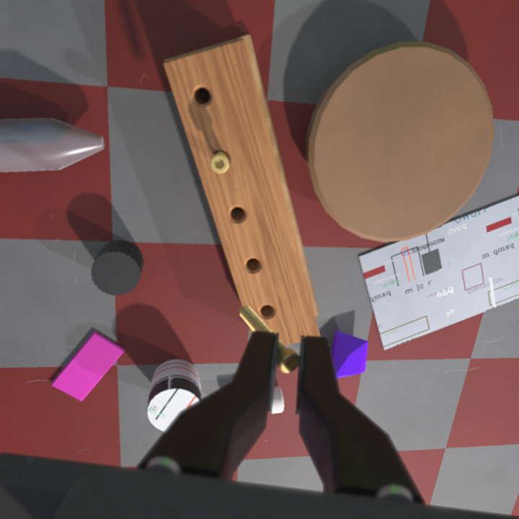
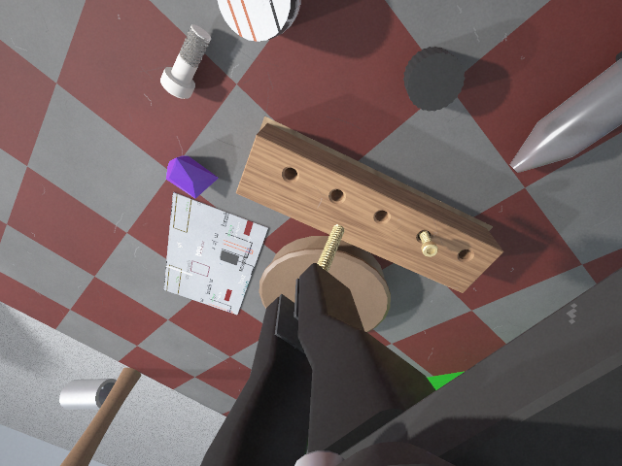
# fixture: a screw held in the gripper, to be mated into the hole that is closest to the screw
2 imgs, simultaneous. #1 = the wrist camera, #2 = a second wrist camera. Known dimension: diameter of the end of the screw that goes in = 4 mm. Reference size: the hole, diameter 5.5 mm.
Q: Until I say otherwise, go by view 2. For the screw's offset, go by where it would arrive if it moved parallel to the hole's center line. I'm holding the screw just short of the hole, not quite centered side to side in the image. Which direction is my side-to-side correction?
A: Leftward.
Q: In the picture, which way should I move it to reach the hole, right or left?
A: left
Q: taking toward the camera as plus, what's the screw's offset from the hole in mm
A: +4 mm
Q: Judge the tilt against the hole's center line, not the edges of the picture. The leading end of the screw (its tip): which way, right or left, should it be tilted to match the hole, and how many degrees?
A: Left, 15°
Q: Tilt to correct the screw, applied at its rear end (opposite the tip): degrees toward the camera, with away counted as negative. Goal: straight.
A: 17°
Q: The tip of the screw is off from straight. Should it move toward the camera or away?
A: away
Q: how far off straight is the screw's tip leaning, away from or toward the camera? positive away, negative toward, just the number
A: -17°
